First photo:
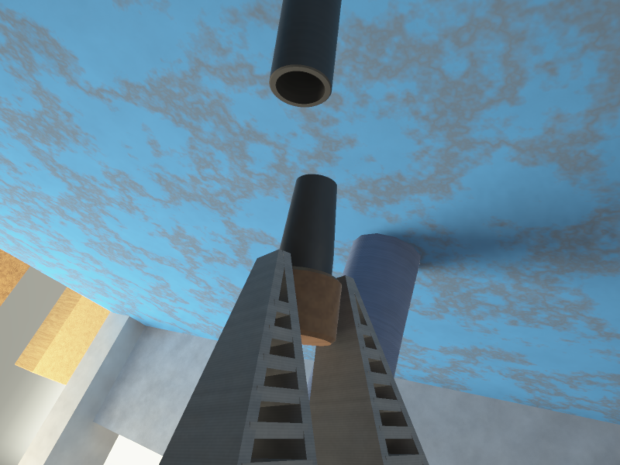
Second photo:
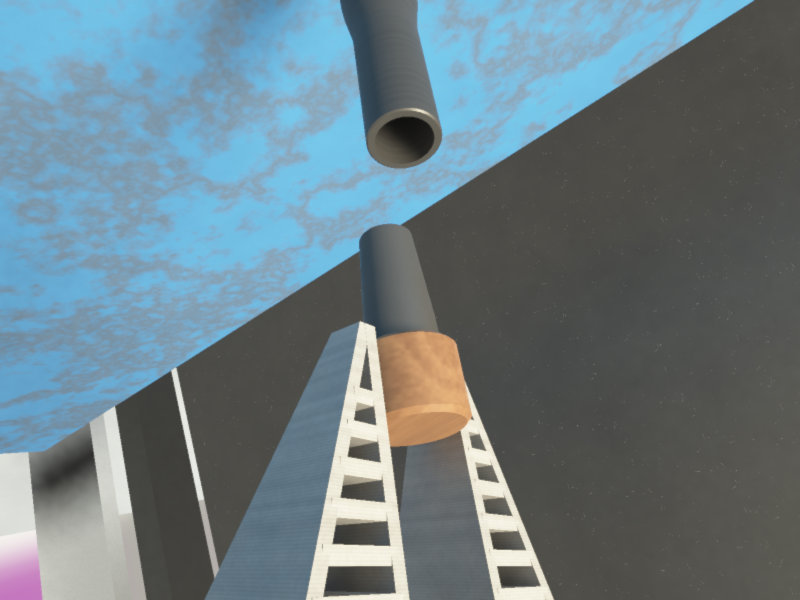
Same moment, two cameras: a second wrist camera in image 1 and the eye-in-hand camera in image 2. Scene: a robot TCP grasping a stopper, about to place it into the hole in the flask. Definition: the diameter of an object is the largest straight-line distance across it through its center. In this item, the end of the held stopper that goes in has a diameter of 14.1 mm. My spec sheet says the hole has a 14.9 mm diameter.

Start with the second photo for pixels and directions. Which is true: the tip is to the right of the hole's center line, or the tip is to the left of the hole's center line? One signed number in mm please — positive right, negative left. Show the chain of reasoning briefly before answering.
Tip at (385, 240), hole at (404, 141)
Gap along the axis ≈ 30.9 mm
Pushed straight in, it lands at (372, 142)
Its miss has a component of 32.3 px left
Scale that way ≈ 4.08 px/mm
Offset = 32.3 / 4.08 = 7.9 mm
Final answer: -7.9
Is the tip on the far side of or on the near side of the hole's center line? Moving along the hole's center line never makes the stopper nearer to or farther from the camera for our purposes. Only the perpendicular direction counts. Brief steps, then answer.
The second photo: tip at (385, 240), hole at (404, 141)
The first photo: tip at (316, 184), hole at (300, 88)
Let g be the gap along the axis, d the offset away from the second photo's camera, and s the offset to the right in the second photo
s ≈ -7.9 mm
In the second photo it looks 19.3 mm out along the axis: 0.67 g + 0.74 d + 0.03 s = 19.3
In the first photo it looks 24.0 mm out along the axis: 0.78 g - 0.61 d + 0.13 s = 24.0
Solving: g = 30.9 mm, d = -1.6 mm
Final answer: near side
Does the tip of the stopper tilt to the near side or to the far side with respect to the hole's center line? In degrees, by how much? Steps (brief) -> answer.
Tip at (385, 240)
30 mm back along its center line: (407, 368)
If it were straight, that would be at (402, 367)
The difference has a component of 2.2 px to the far side
At about 2.31 px/mm, that's 2.2 / 2.31 = 1.0 mm
Its tail end leans asin(1.0 / 30) = 2° that way, so its tip points to the near side
Final answer: 2° to the near side
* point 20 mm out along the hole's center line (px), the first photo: (292, 146)
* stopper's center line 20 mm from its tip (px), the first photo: (306, 253)
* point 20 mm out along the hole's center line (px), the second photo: (415, 201)
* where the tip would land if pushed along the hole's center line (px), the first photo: (326, 92)
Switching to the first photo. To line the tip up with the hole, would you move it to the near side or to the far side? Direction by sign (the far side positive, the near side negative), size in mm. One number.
0.0
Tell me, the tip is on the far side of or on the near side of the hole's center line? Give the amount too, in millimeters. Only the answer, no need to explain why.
0.0 mm
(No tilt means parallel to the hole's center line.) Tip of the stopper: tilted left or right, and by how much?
Right by 2°
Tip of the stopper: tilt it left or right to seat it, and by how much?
Left by 2°
